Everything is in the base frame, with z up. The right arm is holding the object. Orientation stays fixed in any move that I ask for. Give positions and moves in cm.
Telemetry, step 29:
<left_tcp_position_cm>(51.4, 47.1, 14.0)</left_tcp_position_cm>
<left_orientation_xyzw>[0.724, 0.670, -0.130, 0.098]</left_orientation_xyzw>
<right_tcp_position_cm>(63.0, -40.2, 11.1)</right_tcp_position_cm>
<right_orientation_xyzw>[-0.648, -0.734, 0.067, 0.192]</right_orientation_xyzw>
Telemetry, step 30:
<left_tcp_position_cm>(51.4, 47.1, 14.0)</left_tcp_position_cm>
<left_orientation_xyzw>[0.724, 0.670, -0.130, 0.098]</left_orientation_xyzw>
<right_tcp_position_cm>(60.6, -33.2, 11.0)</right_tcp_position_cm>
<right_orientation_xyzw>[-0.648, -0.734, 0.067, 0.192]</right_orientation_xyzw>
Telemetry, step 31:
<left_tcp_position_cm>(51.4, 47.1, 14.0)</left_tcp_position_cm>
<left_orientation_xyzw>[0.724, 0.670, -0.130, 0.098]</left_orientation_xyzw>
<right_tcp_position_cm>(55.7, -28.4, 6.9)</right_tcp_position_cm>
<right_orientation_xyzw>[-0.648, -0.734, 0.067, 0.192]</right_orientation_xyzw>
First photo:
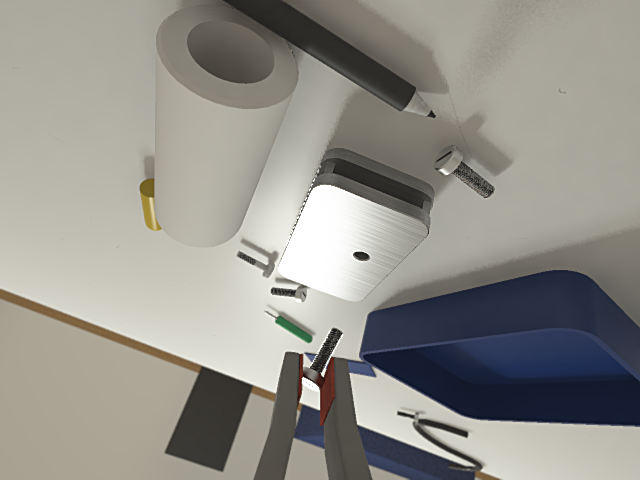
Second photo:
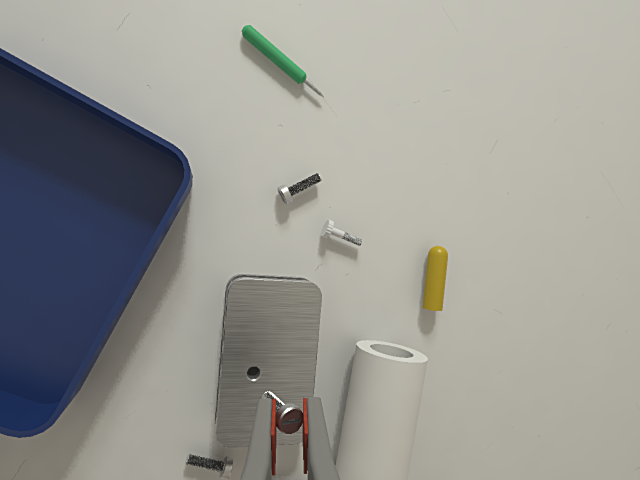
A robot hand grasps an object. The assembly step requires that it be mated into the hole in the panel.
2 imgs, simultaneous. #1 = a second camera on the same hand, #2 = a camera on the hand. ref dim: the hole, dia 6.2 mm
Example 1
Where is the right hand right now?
(55.7, -28.4, 6.9)
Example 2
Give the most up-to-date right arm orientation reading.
[-0.648, -0.734, 0.067, 0.192]
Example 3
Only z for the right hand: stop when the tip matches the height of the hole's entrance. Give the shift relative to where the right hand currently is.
(0.0, 0.0, -3.3)
